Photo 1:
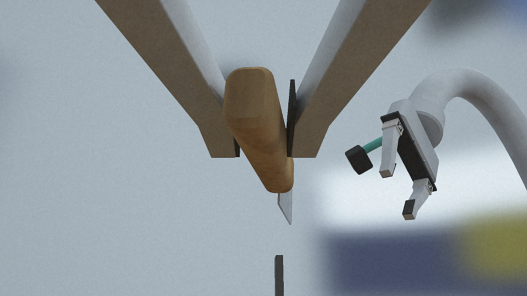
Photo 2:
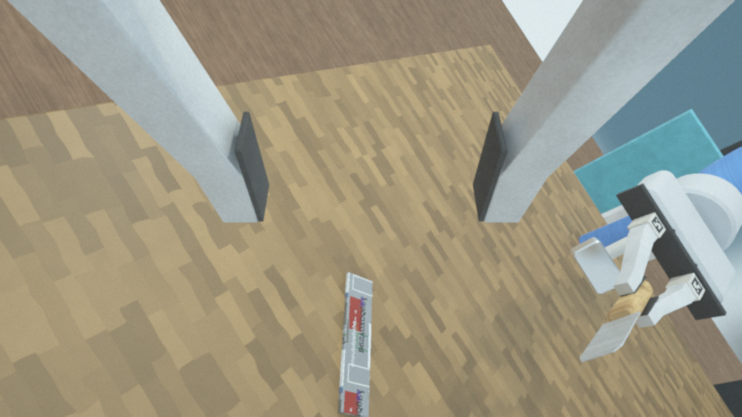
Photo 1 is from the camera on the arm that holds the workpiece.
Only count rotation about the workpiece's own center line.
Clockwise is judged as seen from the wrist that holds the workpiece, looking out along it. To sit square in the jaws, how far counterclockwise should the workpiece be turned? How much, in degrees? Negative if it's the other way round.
3

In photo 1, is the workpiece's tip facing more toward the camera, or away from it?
Away
